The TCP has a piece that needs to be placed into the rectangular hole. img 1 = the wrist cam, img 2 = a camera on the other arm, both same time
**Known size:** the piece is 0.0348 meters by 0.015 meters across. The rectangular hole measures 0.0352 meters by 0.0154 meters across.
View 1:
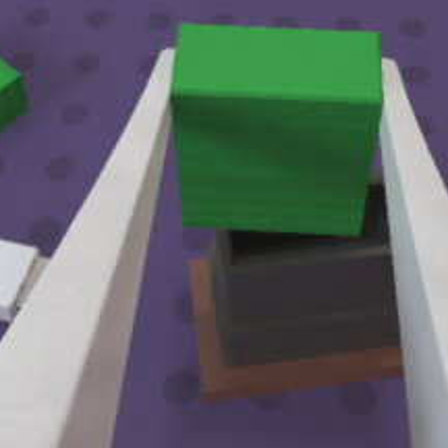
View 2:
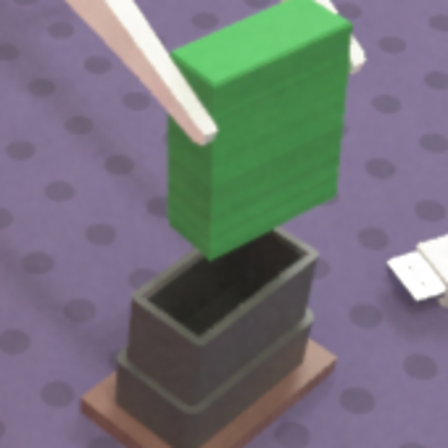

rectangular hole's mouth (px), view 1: (312, 219)
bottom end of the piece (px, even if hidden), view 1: (271, 199)
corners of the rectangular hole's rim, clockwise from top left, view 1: (225, 200), (384, 180), (402, 239), (235, 261)
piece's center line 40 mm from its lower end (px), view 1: (276, 80)
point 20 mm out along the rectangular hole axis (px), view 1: (315, 160)
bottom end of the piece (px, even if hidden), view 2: (252, 212)
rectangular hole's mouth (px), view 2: (226, 274)
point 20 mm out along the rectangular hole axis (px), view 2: (236, 209)
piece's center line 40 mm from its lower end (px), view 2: (259, 60)
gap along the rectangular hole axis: 11.7 mm
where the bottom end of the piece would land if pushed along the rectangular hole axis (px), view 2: (246, 250)
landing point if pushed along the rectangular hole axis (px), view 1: (271, 232)

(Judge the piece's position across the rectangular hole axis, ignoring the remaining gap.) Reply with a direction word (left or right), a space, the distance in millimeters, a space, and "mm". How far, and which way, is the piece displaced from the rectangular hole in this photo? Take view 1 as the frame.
left 8.5 mm

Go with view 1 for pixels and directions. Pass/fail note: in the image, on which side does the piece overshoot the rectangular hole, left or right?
Left

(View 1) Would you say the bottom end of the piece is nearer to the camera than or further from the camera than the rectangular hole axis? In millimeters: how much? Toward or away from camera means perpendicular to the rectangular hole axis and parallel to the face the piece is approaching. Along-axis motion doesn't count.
nearer, 3.7 mm

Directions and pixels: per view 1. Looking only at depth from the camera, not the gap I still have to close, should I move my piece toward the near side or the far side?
Toward the far side.

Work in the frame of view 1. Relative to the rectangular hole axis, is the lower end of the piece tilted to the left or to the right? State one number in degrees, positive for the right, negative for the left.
-1

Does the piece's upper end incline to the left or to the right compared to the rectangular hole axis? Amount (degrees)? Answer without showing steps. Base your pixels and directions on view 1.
right, 1 deg

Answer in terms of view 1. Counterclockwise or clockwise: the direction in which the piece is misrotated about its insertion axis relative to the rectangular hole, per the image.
clockwise

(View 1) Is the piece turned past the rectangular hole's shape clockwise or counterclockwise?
clockwise

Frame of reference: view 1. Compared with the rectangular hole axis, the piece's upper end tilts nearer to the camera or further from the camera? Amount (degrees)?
nearer, 6 deg
